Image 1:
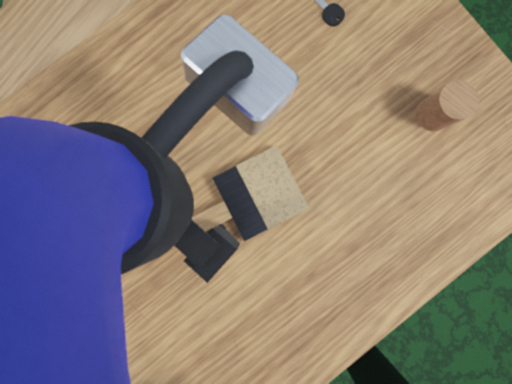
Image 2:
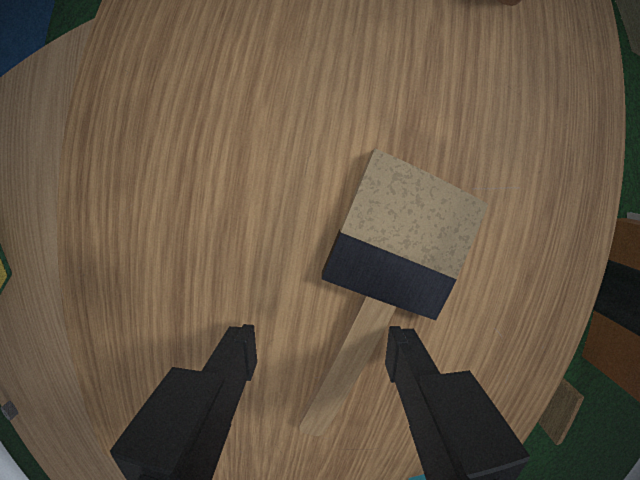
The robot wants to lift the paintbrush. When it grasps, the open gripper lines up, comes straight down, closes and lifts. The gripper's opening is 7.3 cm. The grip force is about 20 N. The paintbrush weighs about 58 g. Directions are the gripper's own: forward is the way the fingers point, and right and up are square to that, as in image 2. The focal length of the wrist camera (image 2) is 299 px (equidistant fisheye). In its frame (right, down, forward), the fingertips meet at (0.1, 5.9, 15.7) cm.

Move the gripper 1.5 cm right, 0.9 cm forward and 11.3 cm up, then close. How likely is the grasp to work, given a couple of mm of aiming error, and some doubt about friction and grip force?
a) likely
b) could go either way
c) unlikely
c

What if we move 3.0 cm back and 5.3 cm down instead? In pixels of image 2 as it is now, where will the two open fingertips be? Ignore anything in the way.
(255, 445) and (384, 447)

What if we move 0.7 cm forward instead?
(258, 338) and (384, 340)

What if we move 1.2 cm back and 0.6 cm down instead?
(252, 364) and (389, 366)
